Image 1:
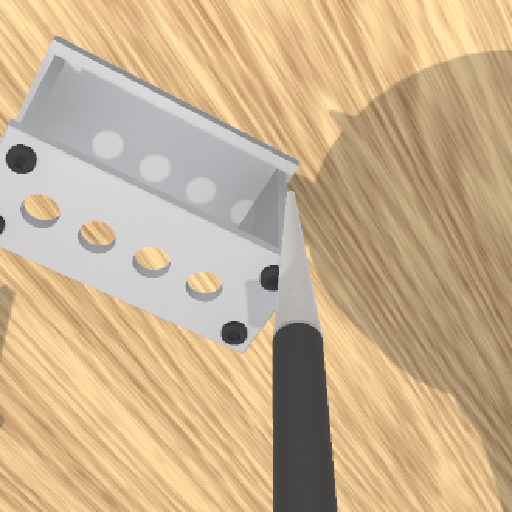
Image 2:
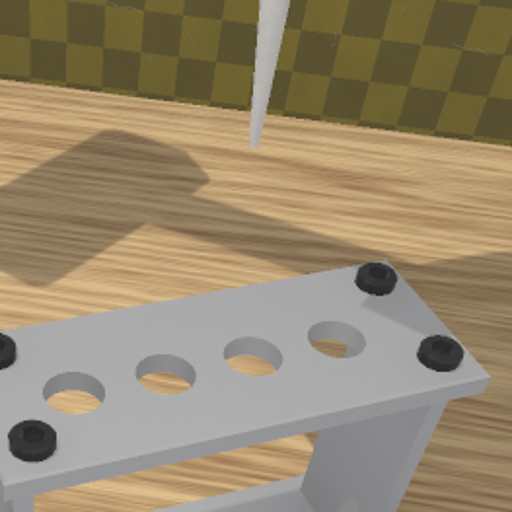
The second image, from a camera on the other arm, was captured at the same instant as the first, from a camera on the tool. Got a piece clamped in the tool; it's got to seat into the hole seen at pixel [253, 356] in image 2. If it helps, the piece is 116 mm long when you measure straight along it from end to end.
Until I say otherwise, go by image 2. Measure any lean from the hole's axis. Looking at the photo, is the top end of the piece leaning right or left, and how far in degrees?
Left, 2°

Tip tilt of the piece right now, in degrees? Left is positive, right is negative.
-2°

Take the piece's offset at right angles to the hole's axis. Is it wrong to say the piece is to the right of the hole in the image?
Yes

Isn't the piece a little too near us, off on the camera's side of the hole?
No

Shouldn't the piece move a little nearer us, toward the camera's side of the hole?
Yes

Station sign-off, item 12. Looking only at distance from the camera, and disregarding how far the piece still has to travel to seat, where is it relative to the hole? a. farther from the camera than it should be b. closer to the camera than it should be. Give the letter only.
a
